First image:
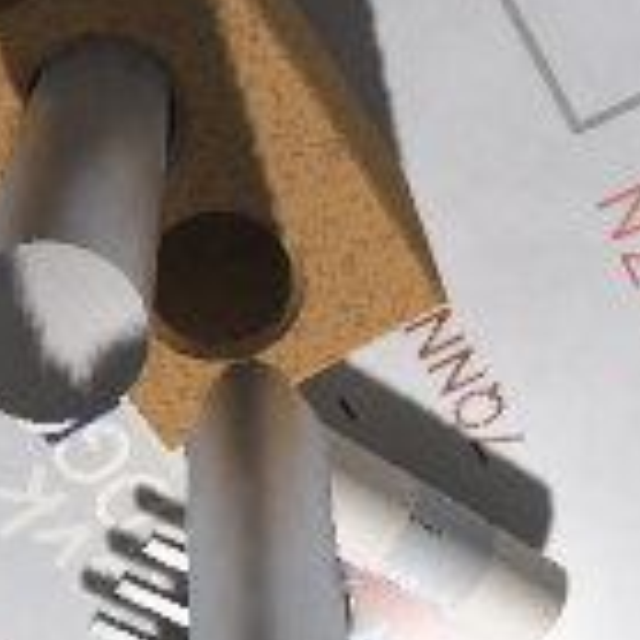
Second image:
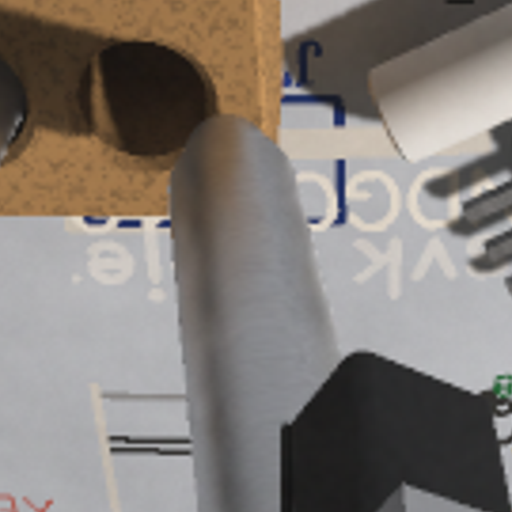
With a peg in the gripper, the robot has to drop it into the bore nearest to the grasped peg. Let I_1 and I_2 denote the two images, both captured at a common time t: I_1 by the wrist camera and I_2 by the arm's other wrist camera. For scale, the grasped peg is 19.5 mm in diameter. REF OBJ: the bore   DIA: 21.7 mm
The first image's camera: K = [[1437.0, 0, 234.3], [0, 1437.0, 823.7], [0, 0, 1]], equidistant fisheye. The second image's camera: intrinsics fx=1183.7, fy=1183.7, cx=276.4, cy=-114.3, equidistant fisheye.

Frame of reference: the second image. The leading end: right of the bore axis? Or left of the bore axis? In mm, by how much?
Right, 14.8 mm
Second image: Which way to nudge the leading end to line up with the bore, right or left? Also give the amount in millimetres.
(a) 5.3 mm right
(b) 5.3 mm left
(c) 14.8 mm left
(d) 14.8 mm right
c
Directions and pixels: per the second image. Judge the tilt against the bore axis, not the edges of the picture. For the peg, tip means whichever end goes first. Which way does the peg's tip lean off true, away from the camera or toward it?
Toward
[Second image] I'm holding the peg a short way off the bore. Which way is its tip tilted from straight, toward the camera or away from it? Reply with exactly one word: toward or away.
toward
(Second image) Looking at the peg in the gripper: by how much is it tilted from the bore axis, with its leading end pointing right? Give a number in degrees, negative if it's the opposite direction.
-10.0
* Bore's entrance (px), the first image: (218,284)
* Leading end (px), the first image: (251,392)
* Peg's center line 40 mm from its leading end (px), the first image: (264,588)
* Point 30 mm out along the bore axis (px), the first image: (219,378)
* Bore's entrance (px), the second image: (140,105)
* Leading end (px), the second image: (225,146)
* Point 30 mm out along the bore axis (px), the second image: (111,200)
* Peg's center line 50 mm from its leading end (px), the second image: (262,361)
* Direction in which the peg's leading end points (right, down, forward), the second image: [-0.13, -0.34, 0.93]
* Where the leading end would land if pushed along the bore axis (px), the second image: (229,124)
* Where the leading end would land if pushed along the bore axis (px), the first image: (250,369)
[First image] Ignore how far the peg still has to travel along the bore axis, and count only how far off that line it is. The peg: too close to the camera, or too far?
Too far
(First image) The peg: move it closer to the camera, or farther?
Closer
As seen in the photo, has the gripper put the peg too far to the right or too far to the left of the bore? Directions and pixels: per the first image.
It has put it too far to the right.
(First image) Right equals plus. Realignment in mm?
-4.2 mm
